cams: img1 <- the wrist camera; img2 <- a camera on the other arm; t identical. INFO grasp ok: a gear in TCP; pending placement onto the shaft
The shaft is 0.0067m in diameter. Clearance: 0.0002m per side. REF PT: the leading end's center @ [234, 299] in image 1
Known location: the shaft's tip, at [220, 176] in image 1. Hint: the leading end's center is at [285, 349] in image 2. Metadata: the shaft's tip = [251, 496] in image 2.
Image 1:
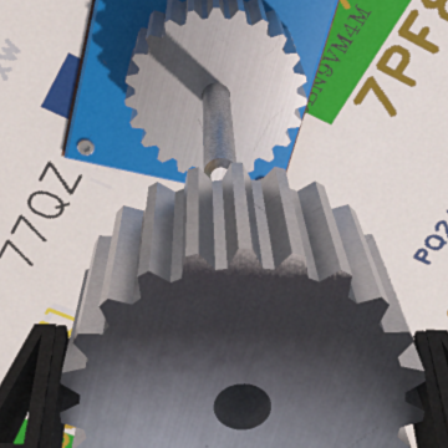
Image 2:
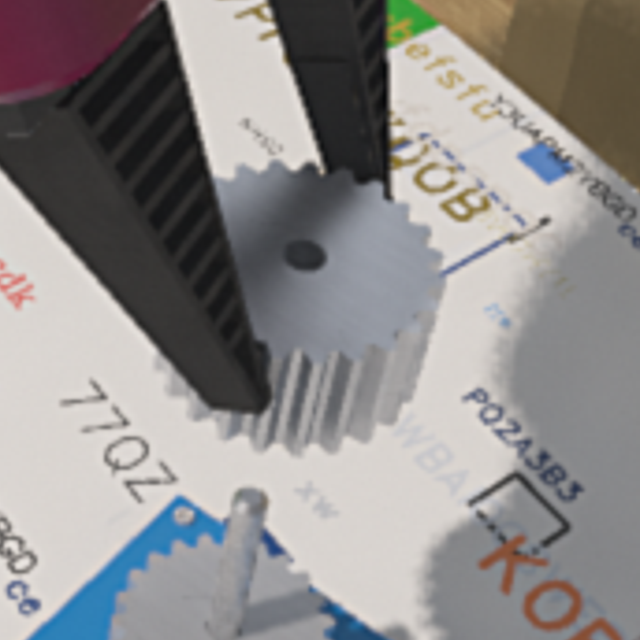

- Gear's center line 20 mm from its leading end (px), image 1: [241, 395]
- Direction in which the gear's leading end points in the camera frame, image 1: [-0.01, -0.35, 0.94]
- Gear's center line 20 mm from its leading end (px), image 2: [302, 264]
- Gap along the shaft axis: 41 mm
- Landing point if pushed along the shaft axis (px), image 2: [253, 501]
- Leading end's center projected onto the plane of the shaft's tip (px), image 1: [225, 173]
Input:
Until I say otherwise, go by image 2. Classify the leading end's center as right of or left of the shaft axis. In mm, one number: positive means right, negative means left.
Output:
0
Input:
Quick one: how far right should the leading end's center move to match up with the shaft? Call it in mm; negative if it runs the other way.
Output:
0
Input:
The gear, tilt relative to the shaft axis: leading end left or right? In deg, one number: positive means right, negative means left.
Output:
0
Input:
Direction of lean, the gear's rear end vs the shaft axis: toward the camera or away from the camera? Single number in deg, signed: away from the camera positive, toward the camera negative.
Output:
0
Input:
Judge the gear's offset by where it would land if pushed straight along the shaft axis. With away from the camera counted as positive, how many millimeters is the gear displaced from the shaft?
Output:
-1 mm
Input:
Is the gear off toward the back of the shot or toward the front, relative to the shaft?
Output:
Toward the front
